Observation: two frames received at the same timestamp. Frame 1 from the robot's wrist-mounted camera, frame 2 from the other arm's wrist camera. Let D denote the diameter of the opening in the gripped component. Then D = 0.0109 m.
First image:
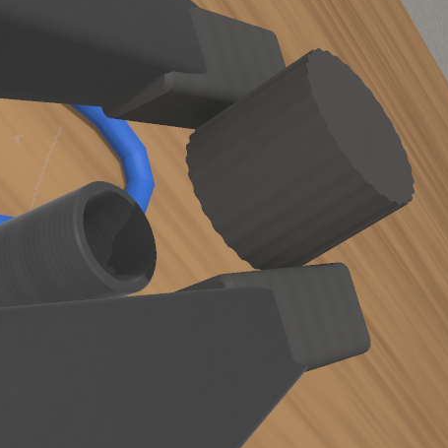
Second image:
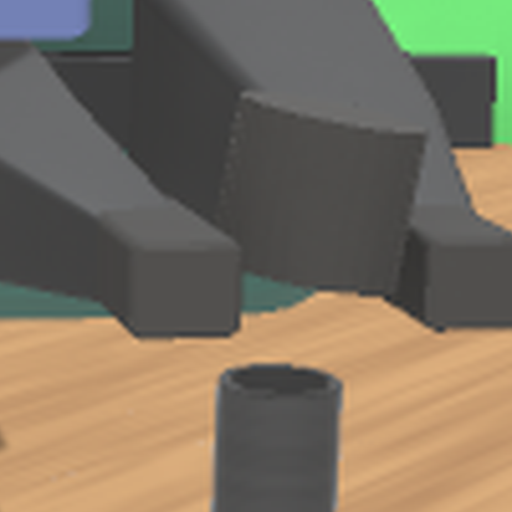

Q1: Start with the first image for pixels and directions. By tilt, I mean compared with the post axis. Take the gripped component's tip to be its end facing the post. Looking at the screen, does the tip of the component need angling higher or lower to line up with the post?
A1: Higher

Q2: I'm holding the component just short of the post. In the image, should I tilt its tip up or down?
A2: Up

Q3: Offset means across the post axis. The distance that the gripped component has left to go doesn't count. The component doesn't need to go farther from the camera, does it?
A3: No, it doesn't.

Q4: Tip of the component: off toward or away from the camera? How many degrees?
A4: Toward, 2°

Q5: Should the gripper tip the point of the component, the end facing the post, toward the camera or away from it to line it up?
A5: Away from it

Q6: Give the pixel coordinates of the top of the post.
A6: (118, 235)

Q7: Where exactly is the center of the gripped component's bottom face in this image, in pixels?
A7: (245, 200)

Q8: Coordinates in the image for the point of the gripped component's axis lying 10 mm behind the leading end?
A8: (336, 142)

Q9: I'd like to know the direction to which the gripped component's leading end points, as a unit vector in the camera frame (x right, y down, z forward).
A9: [-0.81, 0.48, 0.34]

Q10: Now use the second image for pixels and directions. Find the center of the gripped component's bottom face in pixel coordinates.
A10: (302, 270)

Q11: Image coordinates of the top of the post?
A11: (280, 379)

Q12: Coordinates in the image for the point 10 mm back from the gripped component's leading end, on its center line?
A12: (327, 147)

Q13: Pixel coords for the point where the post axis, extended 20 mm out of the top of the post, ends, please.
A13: (292, 136)

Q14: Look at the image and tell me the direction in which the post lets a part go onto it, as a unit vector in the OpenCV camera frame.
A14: [-0.05, 0.99, 0.15]

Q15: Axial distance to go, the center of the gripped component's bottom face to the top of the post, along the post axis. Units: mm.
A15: 10.2 mm

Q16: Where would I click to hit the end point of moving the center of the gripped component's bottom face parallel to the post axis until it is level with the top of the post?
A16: (295, 396)

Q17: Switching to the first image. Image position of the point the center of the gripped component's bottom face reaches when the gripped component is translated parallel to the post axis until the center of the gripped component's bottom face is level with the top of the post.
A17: (155, 237)

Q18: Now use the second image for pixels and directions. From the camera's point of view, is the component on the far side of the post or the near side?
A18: The near side

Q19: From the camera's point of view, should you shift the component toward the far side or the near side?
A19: The far side

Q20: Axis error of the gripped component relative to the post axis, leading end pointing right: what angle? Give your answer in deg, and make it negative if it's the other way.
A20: -9

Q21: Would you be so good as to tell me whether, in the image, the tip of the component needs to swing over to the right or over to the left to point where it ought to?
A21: It needs to swing 9° over to the right.
